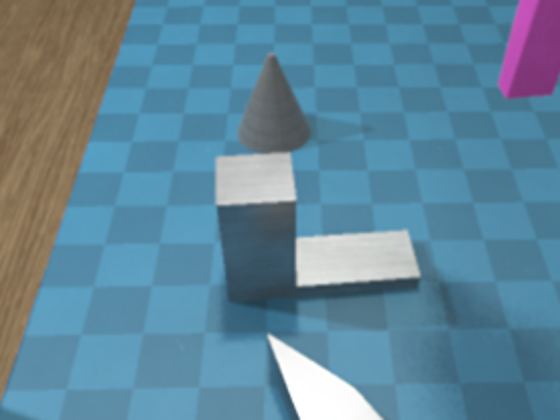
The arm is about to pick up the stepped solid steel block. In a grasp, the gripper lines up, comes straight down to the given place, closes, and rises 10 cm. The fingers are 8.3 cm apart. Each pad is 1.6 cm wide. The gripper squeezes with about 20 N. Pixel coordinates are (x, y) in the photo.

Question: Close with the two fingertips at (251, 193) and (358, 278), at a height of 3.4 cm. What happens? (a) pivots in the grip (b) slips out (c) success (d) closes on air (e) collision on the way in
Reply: b
